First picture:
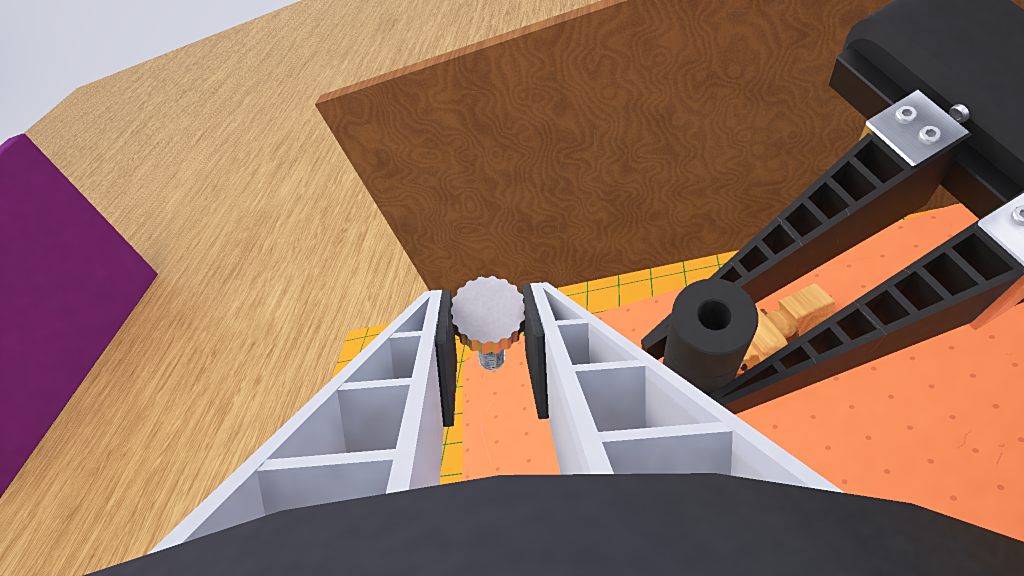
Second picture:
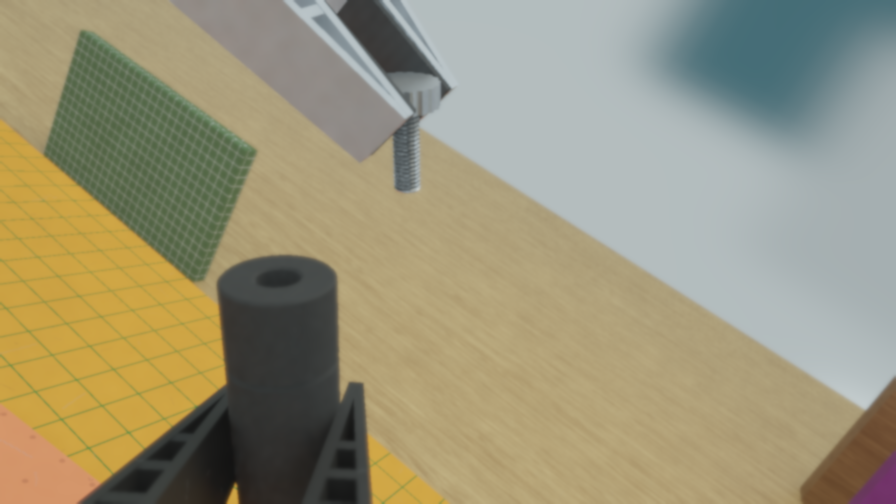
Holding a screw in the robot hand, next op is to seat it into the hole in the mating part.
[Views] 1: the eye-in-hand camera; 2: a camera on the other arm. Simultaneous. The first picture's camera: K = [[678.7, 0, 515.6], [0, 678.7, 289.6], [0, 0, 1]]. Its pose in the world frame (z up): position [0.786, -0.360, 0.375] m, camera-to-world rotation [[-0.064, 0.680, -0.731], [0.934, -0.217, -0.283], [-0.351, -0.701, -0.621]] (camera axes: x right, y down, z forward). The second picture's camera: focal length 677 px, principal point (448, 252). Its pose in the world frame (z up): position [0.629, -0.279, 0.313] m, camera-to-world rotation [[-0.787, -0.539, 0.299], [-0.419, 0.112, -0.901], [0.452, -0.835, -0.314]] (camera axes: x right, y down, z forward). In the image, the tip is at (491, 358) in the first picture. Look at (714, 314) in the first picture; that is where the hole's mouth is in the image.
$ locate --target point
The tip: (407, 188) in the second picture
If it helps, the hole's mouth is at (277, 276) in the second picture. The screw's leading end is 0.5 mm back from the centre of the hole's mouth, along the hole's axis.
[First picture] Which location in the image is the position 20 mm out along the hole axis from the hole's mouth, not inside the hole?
(728, 270)
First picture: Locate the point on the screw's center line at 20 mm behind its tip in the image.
(488, 317)
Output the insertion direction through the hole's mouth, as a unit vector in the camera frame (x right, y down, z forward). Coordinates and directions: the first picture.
[0.13, 0.45, 0.88]
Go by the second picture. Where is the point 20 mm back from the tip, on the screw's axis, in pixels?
(405, 98)
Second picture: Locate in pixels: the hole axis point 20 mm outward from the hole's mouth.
(270, 151)
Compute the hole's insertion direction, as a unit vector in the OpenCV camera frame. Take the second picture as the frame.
[-0.04, 0.92, 0.39]
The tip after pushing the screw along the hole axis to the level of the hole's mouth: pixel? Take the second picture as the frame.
(407, 190)
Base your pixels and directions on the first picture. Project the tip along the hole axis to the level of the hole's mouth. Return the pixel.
(492, 359)
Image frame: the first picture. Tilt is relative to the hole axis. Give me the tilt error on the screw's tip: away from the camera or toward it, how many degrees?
Toward the camera, 2°
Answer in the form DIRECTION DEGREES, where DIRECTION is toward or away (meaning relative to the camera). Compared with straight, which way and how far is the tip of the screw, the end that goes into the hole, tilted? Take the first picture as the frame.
toward 2
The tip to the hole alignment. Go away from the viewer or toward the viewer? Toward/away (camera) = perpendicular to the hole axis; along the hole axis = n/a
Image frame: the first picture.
away
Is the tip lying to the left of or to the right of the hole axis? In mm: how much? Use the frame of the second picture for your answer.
right, 23.4 mm
